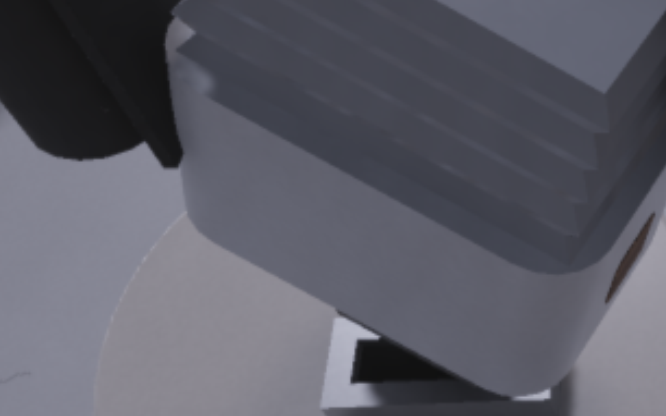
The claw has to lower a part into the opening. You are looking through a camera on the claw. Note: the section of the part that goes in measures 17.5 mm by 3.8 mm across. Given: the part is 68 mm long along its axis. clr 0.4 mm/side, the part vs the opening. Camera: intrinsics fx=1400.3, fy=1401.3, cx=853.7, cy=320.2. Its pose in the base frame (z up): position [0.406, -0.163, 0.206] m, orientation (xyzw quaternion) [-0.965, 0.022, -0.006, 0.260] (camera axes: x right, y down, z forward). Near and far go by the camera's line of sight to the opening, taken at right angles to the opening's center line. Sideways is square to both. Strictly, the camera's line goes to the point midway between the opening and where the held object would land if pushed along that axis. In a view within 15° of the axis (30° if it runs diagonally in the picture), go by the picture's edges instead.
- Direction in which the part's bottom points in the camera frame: [-0.32, 0.48, 0.82]
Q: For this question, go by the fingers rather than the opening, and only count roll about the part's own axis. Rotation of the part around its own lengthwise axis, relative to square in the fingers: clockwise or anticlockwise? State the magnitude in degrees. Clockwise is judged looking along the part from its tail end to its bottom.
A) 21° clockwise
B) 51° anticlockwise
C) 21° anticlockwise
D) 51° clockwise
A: A
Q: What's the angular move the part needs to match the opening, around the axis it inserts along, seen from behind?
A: 25 degrees counterclockwise
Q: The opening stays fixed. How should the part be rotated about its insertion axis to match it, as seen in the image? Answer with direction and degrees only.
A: counterclockwise 25 degrees
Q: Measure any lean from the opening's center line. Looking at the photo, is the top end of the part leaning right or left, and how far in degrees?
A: Right, 16°
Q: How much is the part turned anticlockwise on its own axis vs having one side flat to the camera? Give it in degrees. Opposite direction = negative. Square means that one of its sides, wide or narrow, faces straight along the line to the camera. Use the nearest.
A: -25
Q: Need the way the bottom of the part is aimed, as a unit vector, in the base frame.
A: [-0.32, 0.01, -0.95]
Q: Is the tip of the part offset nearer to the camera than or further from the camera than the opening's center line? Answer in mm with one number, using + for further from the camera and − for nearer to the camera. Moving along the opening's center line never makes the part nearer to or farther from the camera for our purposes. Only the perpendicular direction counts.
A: 1.5
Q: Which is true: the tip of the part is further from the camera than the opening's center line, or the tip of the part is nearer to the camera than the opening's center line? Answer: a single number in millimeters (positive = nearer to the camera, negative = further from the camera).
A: -1.5
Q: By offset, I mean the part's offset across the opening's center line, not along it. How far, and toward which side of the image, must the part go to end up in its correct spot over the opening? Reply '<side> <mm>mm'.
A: right 1.4mm
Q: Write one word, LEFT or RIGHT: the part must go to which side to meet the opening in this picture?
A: RIGHT
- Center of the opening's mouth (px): [440, 357]
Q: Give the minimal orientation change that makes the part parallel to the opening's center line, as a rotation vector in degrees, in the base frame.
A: [0, -19, 0]
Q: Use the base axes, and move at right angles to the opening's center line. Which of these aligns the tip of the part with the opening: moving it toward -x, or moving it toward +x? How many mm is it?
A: +x, 1.9 mm
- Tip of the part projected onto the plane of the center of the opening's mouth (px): [423, 353]
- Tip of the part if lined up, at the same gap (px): [432, 343]
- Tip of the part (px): [415, 339]
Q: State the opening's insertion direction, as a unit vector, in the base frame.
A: [0.00, 0.00, -1.00]
